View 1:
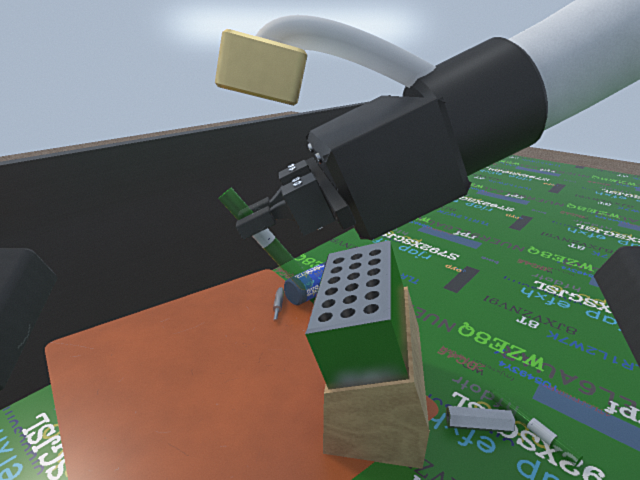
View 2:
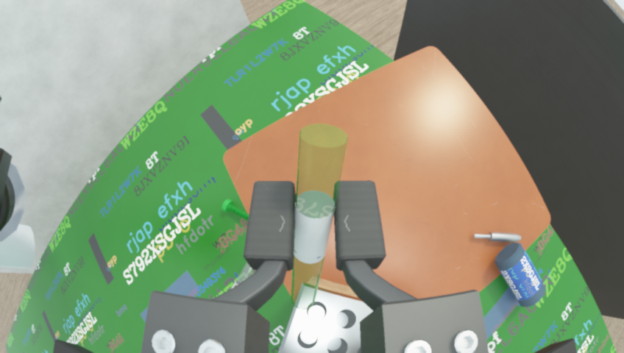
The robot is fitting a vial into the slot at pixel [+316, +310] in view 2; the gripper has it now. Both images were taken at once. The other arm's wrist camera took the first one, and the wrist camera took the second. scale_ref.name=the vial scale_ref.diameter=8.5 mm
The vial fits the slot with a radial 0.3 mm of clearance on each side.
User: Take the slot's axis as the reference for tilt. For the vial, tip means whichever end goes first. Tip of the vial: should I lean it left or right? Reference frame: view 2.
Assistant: Right.
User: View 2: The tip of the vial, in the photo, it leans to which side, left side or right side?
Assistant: left
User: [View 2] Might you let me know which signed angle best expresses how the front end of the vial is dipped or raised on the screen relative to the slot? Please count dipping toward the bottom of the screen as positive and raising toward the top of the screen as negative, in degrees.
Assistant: +20°
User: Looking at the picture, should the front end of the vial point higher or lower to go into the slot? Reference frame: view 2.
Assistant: higher
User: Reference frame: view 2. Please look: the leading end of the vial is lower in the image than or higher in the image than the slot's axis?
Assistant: Higher
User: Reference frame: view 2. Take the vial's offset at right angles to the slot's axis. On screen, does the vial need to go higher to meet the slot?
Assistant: No
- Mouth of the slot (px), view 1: (325, 317)
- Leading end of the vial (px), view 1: (309, 287)
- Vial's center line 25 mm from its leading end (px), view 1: (279, 254)
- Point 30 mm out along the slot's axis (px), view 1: (308, 273)
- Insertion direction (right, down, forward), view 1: [0.32, 0.87, 0.37]
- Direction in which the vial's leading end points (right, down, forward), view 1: [0.62, 0.74, 0.27]
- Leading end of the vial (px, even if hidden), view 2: (302, 302)
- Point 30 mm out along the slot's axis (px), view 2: (317, 306)
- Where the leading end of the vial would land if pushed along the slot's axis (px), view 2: (304, 306)
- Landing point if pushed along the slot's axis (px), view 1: (323, 323)
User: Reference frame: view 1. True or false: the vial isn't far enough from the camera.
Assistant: True
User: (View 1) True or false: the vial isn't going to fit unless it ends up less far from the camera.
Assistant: False
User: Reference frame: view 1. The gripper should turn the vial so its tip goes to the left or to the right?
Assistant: So the tip goes to the left.
